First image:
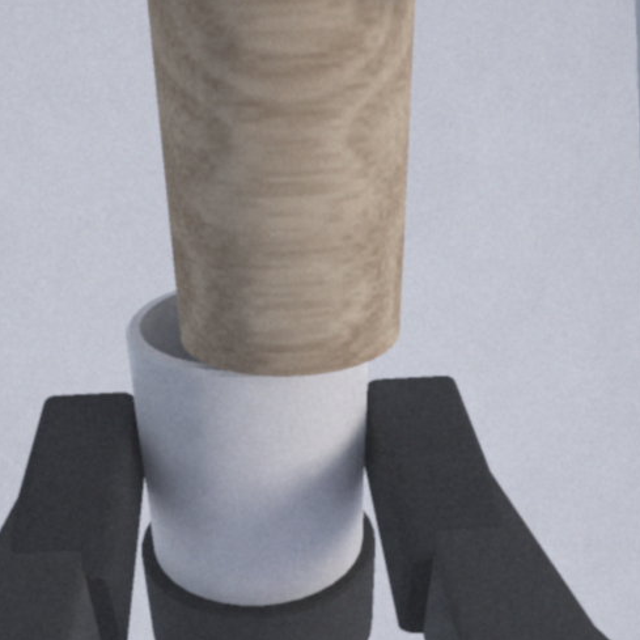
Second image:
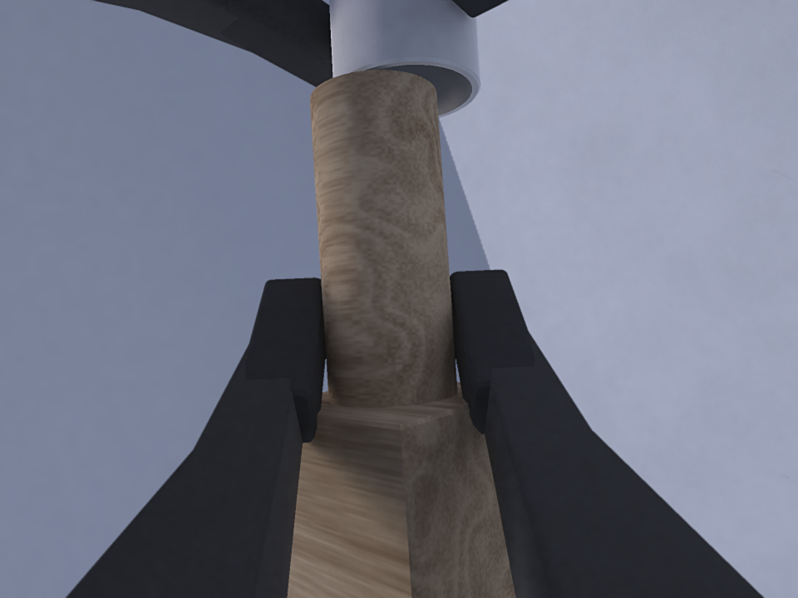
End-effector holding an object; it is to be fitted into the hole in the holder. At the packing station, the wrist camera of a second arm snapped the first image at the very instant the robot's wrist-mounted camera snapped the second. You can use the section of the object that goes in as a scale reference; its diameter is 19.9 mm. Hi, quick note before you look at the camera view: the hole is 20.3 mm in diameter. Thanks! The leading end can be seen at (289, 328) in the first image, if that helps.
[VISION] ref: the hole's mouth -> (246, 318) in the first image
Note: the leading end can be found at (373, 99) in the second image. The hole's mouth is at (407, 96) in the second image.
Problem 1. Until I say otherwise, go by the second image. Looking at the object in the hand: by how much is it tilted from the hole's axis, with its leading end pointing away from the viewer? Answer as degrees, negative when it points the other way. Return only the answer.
-1

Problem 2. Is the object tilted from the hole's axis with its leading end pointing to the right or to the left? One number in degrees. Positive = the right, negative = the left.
-1

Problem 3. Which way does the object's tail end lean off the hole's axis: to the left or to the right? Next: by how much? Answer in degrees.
Right, 1 degree

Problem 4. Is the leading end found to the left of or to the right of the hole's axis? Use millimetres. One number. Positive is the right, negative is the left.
-5

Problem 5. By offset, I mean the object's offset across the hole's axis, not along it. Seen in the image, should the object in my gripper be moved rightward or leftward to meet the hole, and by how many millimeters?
Rightward, 5 mm

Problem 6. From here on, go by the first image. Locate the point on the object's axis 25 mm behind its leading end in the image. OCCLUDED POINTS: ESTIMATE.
(281, 20)

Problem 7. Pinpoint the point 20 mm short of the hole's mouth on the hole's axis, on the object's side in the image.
(235, 91)

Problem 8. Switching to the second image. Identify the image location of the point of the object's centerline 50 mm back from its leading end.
(394, 418)

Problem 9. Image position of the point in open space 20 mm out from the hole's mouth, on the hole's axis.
(414, 222)

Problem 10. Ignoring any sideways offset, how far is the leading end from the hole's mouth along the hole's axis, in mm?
0 mm

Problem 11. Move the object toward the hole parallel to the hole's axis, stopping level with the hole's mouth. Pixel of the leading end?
(373, 97)

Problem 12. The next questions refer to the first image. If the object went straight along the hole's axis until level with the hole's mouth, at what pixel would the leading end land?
(289, 332)
